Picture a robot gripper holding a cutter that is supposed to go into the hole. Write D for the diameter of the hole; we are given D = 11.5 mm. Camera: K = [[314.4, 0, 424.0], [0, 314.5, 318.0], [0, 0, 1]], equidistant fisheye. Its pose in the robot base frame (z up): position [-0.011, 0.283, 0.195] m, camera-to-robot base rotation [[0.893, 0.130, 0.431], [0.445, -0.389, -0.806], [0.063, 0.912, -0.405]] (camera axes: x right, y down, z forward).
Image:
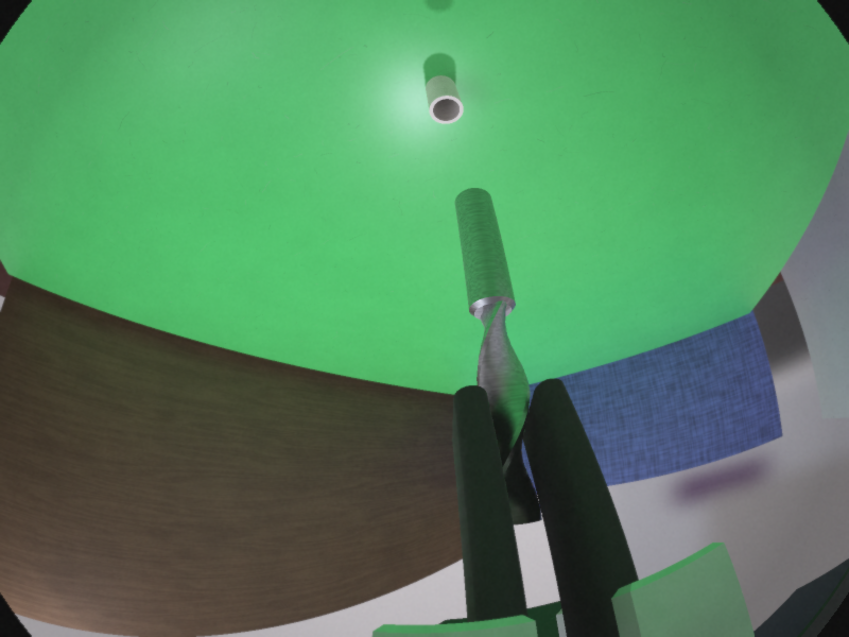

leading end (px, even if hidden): [472, 199]
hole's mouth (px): [446, 110]
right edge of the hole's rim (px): [459, 107]
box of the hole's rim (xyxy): [433, 98, 459, 120]
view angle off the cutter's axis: 43°
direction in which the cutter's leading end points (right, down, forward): [-0.04, -0.90, 0.44]
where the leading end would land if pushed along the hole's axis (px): [449, 106]
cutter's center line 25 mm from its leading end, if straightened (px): [487, 269]
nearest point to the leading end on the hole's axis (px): [468, 203]
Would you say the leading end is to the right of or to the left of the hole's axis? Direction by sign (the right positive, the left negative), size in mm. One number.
1.7
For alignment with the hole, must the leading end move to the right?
no
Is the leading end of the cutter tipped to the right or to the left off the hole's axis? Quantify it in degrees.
right, 1°
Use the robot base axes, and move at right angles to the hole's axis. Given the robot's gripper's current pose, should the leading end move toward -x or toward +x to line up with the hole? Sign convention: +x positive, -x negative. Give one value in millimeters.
-0.4
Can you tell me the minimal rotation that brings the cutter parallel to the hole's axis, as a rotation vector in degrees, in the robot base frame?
[1, 2, 0]
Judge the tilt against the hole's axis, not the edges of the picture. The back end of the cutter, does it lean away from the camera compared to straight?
No
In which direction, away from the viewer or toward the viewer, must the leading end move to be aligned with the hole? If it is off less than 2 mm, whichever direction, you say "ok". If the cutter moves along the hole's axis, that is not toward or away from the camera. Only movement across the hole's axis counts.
ok
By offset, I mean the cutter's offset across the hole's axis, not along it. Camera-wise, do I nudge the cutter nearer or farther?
farther
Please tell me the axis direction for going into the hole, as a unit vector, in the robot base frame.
[0.00, 0.00, -1.00]
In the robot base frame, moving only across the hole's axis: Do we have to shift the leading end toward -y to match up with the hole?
yes
